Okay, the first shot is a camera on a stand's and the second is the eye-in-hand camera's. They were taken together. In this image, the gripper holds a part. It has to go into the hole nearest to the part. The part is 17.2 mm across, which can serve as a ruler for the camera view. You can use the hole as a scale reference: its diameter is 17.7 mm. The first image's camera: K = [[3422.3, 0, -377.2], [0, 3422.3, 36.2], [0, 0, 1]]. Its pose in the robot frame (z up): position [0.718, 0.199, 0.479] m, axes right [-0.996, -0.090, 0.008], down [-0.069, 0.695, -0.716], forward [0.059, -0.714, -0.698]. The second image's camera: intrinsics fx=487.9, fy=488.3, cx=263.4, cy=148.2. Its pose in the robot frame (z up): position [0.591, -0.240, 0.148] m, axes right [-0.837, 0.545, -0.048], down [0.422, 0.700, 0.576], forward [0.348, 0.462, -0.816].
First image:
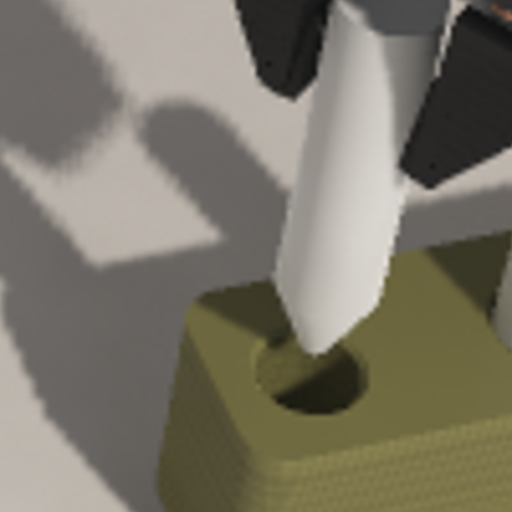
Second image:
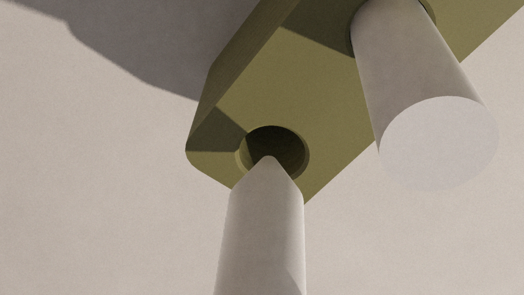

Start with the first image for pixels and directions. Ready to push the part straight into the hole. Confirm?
No. Shift the part 1.4 mm towards the camera. Then slide it straight in.
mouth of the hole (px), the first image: [309, 369]
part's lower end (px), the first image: [313, 344]
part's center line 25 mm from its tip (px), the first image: [336, 242]
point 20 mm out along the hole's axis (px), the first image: [327, 289]
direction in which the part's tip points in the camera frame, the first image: [-0.01, 0.72, 0.70]
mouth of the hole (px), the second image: [272, 155]
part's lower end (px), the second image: [268, 162]
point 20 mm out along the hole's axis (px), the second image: [269, 207]
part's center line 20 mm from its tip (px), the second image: [265, 216]
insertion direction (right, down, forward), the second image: [0.05, -0.58, 0.82]
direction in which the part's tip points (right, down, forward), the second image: [0.05, -0.58, 0.82]
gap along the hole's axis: 4.6 mm
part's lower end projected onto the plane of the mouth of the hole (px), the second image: [269, 151]
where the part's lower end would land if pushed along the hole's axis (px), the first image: [309, 362]
